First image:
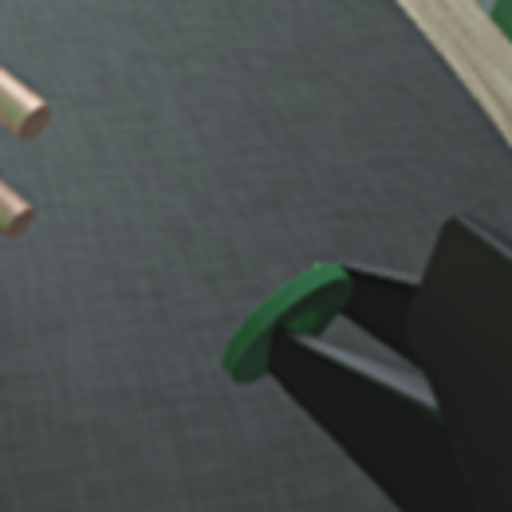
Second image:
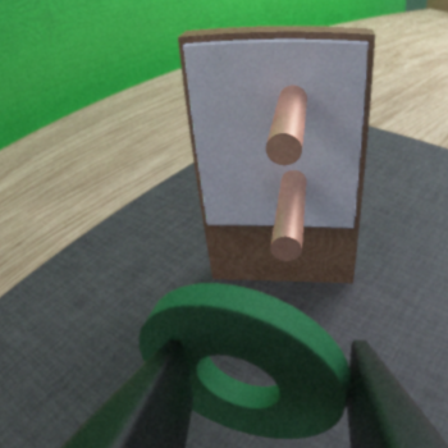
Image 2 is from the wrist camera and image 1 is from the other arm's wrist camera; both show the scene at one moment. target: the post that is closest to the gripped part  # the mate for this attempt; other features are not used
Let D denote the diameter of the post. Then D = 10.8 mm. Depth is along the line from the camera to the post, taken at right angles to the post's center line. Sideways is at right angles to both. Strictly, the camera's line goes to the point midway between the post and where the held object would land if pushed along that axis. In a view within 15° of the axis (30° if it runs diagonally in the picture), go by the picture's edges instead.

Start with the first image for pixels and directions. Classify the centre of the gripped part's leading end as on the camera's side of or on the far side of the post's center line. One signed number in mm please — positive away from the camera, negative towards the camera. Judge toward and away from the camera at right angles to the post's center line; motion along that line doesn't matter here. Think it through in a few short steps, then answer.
The first image: leading end at (282,318), post at (35,122)
The second image: leading end at (246,361), post at (283,149)
Let g be the gap along the axis, d the offset away from the first image's camera, and s the offset downward in the first image
s ≈ -2.1 mm
In the first image it looks 67.1 mm out along the axis: 0.86 g + 0.51 d = 67.1
In the second image it looks -0.4 mm across the axis (right is positive): 0.78 d - 0.63 s = -0.4
Solving: g = 79.3 mm, d = -2.2 mm
Final answer: -2.2

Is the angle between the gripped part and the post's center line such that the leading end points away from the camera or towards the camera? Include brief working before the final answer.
If it were straight, the gripped part would be seen about 79° from end-on
It's seen about 72° from end-on
Its back end leans 79 - 72 = 7° towards the camera, so its leading end points away from the camera
Final answer: away
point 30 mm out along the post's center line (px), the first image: (119,192)
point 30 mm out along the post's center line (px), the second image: (274,203)
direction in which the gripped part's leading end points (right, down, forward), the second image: [0.26, -0.70, 0.66]
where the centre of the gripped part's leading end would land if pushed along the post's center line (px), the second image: (284,140)
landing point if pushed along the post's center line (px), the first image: (37,113)

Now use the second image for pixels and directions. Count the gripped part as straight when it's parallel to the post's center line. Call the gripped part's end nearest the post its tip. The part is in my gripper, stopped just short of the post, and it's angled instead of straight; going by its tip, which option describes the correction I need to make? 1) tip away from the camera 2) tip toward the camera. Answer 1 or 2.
1

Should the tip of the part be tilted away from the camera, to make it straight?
Yes

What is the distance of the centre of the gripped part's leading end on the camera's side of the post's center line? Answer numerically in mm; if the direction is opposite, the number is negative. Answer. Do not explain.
3.1

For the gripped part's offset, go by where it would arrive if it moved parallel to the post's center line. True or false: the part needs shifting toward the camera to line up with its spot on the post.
False
